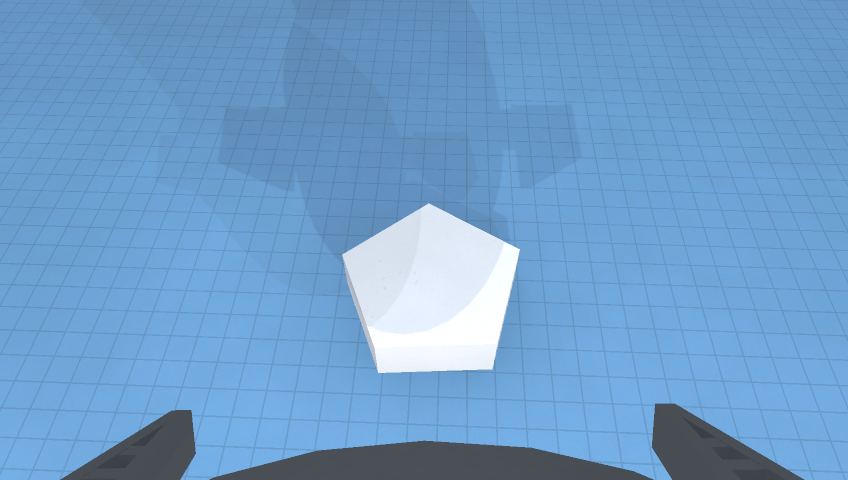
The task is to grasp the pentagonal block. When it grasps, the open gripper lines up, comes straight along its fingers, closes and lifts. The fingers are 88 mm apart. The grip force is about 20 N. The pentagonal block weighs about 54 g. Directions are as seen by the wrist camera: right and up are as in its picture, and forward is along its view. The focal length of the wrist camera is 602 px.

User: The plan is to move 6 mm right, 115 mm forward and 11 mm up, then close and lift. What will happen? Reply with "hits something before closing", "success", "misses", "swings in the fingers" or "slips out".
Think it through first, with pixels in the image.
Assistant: Open fingertips: [323, 308] and [553, 305]
Their height above the table: 7 mm
Way in: clear.
The fingers overlap it by 25 mm from their tips.
Width at the pads: 58 mm
Once gripped, the pads press on it about 20° from head-on.
Weight: about 54 g
Center of mass: [432, 290]
The pads can hold that.
Answer: success

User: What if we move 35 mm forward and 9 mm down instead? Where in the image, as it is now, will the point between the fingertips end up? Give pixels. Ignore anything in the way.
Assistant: [423, 421]
